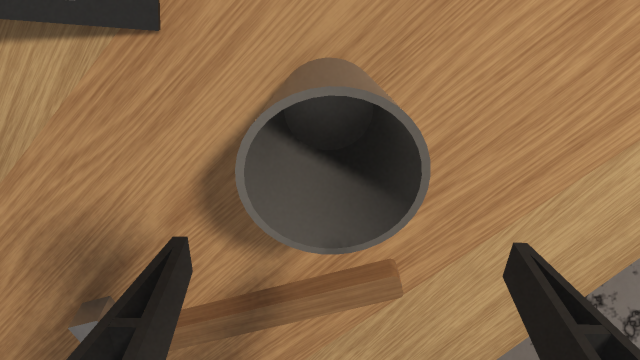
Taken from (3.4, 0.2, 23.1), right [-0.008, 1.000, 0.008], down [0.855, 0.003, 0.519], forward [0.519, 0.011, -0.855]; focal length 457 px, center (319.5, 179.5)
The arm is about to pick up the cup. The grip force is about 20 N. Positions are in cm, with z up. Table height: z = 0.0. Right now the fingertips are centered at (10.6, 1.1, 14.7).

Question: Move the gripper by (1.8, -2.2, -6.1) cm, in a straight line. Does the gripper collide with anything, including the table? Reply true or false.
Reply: false

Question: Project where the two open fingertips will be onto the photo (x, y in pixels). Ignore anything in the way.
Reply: (177, 182) and (381, 186)
